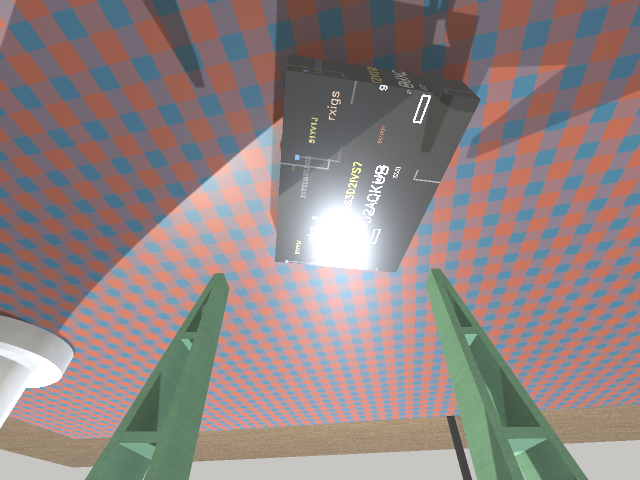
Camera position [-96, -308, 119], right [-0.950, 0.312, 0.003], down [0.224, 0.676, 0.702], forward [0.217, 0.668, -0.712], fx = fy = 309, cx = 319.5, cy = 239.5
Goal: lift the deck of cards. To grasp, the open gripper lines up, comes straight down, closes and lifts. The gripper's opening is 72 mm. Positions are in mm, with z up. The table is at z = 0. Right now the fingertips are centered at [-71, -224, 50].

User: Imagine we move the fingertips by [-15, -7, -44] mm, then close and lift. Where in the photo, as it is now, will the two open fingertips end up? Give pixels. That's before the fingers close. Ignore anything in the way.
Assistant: [270, 184] and [436, 179]

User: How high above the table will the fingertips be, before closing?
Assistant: 6 mm

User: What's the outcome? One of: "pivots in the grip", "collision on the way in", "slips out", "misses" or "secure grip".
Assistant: secure grip

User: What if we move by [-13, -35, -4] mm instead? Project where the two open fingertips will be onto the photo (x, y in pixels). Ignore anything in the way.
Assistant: [207, 188] and [462, 181]

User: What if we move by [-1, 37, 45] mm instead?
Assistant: [257, 451] and [473, 449]

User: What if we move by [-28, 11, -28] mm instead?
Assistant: [310, 230] and [479, 226]
